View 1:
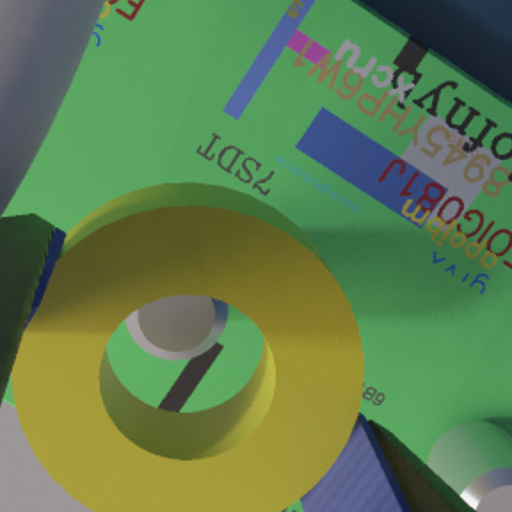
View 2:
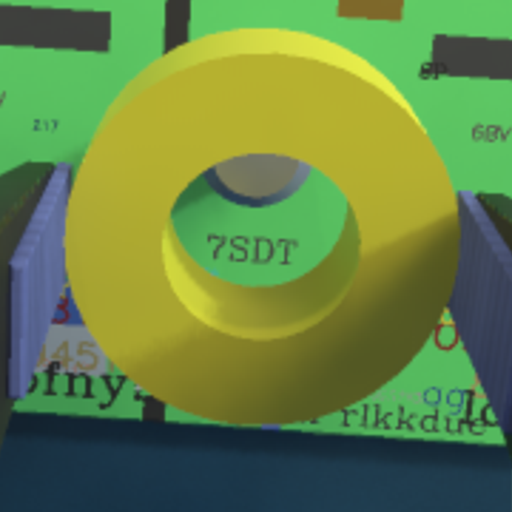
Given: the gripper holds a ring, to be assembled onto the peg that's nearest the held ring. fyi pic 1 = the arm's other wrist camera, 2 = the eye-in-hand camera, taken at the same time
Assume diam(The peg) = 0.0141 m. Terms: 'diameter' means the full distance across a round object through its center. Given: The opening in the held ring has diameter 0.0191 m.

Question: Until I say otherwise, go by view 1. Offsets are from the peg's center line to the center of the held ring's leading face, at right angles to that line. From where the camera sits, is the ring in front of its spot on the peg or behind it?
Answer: in front
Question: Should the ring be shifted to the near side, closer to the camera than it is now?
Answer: No
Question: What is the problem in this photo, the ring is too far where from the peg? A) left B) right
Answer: B
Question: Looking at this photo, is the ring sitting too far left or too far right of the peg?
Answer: It's sitting too far right.
